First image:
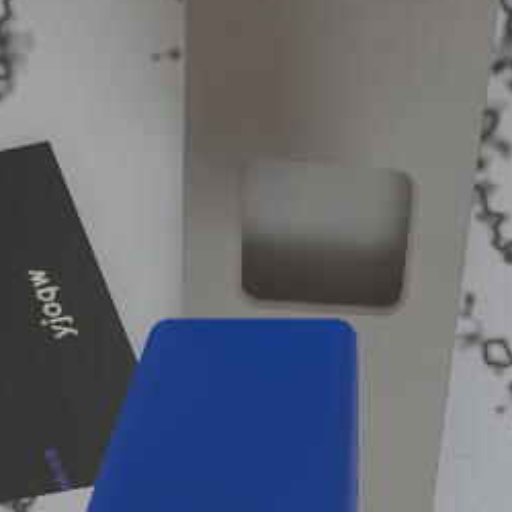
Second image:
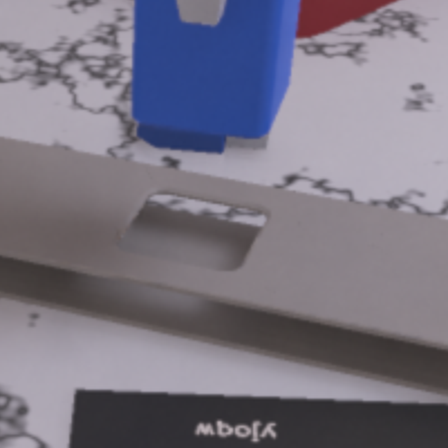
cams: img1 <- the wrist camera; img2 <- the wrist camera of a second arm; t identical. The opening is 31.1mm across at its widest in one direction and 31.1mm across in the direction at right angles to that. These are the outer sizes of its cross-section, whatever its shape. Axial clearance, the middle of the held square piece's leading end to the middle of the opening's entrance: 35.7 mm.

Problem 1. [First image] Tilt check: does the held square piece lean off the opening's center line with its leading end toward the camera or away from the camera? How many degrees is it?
0°

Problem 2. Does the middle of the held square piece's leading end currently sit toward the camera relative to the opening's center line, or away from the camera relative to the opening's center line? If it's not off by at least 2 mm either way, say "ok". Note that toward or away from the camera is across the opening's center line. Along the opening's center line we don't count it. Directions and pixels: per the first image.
Away

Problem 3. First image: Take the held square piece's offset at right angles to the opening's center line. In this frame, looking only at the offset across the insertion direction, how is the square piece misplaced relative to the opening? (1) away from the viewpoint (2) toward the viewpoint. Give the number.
1

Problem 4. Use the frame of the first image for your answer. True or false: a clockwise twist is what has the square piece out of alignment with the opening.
False

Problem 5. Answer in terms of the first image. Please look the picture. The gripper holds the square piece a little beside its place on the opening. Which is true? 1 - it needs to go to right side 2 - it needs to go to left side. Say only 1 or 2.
1

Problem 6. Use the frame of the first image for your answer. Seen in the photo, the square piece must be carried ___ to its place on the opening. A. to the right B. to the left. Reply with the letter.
A
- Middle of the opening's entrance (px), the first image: (325, 239)
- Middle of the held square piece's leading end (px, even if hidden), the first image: (257, 395)
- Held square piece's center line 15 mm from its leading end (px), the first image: (243, 476)
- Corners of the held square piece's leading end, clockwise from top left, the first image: (157, 319), (349, 319), (351, 466), (172, 466)
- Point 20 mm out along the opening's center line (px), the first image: (318, 308)
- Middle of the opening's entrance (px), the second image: (192, 227)
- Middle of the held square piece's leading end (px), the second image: (211, 103)
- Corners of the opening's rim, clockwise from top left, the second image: (153, 186), (271, 208), (235, 272), (111, 246)
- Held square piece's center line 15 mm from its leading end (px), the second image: (216, 35)
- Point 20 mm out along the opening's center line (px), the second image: (198, 150)
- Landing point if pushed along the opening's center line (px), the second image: (200, 246)
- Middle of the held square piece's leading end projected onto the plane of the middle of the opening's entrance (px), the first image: (281, 256)
